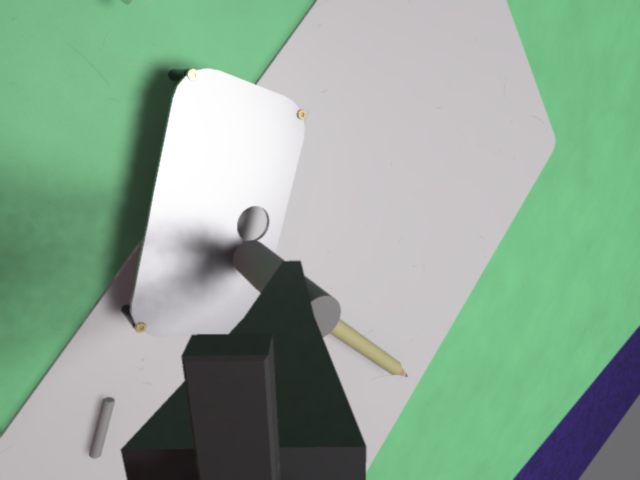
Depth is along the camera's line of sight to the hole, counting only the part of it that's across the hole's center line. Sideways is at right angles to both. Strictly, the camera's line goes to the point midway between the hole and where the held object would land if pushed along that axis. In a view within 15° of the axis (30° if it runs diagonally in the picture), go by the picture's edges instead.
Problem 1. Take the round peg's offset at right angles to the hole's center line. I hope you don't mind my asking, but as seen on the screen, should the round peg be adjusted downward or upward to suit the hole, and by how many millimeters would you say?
Upward, 15 mm
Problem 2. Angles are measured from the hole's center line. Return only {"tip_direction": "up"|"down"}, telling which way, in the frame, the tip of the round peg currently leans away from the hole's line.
{"tip_direction": "up"}
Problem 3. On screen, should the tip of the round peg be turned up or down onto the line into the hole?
down
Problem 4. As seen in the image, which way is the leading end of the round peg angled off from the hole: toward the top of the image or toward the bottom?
top
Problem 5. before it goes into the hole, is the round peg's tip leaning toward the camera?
no
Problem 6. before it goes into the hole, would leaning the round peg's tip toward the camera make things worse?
no
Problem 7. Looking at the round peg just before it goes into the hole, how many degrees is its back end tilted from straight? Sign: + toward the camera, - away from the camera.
+4.5°
